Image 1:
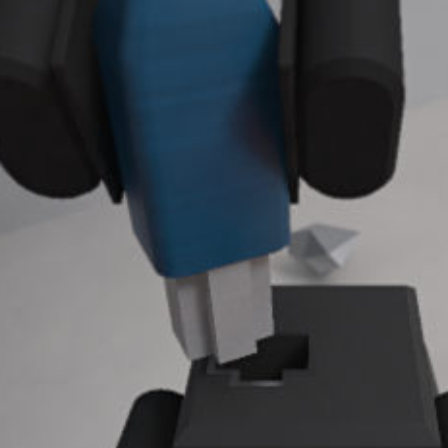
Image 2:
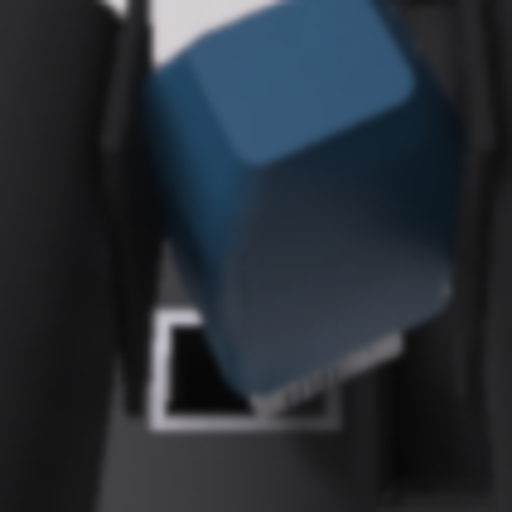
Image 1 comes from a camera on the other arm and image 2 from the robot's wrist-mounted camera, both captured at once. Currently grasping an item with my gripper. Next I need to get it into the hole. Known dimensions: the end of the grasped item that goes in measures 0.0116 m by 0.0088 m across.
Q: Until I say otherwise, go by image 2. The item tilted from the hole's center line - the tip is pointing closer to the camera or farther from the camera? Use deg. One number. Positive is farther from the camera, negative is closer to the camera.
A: -2
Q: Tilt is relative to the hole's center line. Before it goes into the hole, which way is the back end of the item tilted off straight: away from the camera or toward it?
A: The back end is tilted 2° away from the camera.
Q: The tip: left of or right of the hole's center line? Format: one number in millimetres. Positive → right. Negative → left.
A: 5.1
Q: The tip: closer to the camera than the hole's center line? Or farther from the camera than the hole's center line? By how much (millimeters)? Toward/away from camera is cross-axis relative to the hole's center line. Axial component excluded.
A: 0.0 mm
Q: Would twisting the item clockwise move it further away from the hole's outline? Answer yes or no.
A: No
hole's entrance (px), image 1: [263, 352]
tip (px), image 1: [223, 334]
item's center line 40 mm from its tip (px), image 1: [185, 18]
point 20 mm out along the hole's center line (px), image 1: [254, 222]
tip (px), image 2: [311, 347]
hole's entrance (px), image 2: [246, 369]
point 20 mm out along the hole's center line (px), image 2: [234, 282]
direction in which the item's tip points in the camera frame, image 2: [0.00, 0.55, 0.83]
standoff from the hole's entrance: 3.7 mm
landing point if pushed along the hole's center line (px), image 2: [312, 362]
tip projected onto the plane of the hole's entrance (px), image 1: [225, 355]
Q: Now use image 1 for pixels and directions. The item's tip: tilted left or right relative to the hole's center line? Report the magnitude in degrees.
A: 0 deg
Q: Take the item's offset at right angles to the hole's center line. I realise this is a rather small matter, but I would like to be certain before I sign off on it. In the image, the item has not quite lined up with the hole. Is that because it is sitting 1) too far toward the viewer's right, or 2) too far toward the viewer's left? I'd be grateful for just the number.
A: 2
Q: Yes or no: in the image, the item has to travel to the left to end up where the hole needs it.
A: No
